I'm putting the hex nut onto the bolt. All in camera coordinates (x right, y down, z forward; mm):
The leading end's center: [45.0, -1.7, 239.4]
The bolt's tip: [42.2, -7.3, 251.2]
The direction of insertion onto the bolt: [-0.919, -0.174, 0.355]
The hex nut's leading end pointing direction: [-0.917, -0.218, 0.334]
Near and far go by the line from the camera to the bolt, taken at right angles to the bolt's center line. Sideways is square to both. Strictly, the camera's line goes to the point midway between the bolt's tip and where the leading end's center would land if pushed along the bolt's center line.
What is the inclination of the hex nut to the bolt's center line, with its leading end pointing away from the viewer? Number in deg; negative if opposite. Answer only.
-1
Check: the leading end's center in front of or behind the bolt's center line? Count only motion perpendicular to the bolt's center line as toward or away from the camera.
in front
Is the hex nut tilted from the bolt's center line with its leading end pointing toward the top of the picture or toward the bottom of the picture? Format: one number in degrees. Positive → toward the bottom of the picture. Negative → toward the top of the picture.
-3
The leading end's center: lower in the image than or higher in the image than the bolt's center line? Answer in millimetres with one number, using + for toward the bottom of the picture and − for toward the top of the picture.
+4.4
